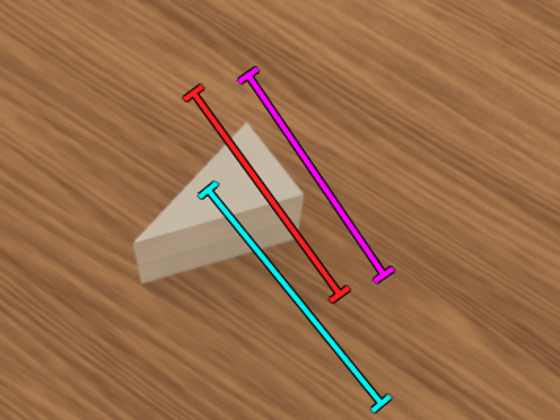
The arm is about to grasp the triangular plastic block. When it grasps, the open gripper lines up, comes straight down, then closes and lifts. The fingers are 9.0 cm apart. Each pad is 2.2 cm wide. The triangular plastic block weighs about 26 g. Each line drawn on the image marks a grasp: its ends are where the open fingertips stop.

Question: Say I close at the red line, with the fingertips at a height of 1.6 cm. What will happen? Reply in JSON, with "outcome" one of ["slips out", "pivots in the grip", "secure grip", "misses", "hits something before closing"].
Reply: {"outcome": "secure grip"}
